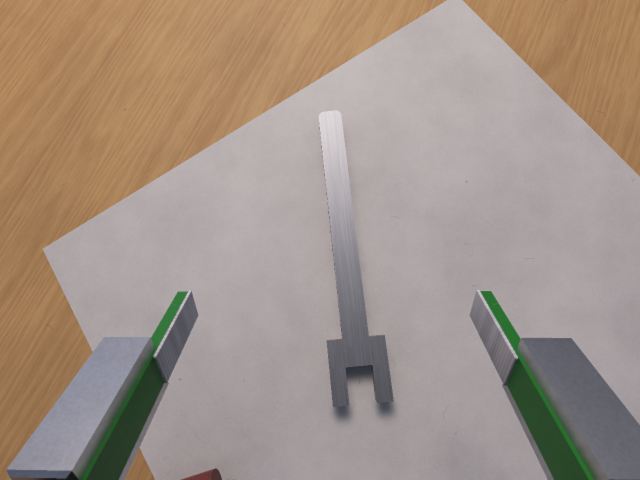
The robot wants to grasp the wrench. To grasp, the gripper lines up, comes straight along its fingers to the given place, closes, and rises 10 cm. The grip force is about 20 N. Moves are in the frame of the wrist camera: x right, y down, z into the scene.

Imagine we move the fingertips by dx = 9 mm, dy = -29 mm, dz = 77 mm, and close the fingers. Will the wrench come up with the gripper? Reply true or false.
true

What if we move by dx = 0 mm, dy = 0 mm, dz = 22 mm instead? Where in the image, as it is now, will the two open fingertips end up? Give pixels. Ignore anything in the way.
(213, 293) and (449, 293)

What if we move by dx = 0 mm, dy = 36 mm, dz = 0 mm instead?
(195, 398) and (472, 400)
